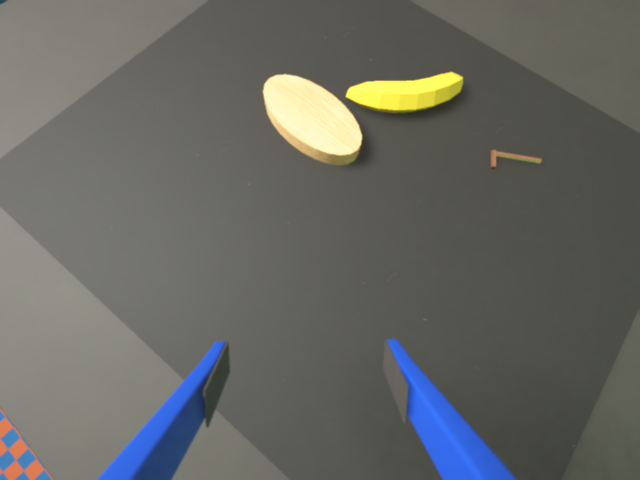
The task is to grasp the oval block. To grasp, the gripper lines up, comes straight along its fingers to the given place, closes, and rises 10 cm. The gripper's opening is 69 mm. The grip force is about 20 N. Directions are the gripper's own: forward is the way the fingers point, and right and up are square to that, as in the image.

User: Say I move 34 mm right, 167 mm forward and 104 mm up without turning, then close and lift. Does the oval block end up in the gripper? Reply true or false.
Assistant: false

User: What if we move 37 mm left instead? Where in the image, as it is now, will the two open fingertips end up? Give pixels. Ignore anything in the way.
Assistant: (143, 357) and (300, 355)

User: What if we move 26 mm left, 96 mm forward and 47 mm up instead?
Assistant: (221, 219) and (319, 219)

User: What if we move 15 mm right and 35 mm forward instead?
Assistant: (272, 320) and (396, 319)

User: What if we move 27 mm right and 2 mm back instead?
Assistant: (291, 358) and (445, 356)

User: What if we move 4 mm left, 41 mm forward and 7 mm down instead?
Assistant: (240, 327) and (360, 326)

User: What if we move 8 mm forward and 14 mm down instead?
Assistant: (234, 373) and (378, 371)

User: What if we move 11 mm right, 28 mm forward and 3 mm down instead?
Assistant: (263, 331) and (392, 330)
